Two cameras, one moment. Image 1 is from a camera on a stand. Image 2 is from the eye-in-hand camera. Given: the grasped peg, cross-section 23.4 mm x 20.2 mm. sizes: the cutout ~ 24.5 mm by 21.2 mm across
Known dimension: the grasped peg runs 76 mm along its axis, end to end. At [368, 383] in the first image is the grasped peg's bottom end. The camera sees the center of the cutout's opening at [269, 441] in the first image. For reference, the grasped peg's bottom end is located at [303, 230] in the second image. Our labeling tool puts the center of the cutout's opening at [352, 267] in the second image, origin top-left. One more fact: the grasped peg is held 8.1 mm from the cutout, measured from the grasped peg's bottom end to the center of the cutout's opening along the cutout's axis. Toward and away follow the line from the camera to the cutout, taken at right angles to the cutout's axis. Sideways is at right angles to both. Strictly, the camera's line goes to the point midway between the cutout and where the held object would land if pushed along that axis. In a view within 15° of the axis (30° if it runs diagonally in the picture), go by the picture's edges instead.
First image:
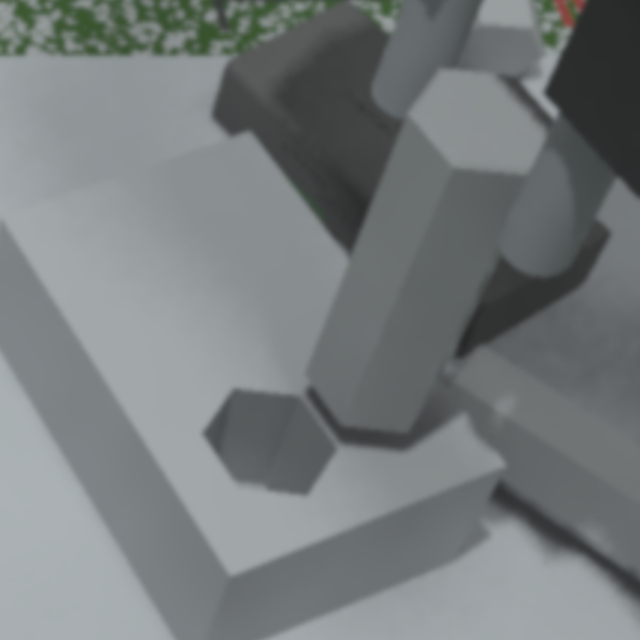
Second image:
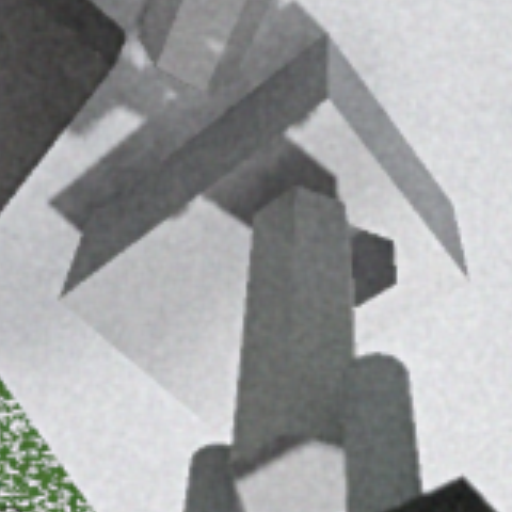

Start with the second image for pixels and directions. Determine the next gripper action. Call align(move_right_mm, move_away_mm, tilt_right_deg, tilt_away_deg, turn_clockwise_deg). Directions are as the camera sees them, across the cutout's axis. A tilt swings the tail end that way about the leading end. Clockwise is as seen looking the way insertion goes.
align(11.1, 15.5, 0, 0, 0)
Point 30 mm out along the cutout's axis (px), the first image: [305, 350]
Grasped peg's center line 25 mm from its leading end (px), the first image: [403, 305]
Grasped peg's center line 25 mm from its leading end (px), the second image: [302, 297]
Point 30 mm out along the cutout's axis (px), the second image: [355, 346]
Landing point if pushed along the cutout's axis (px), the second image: [303, 211]
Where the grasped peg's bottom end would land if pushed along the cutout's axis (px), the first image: [358, 407]
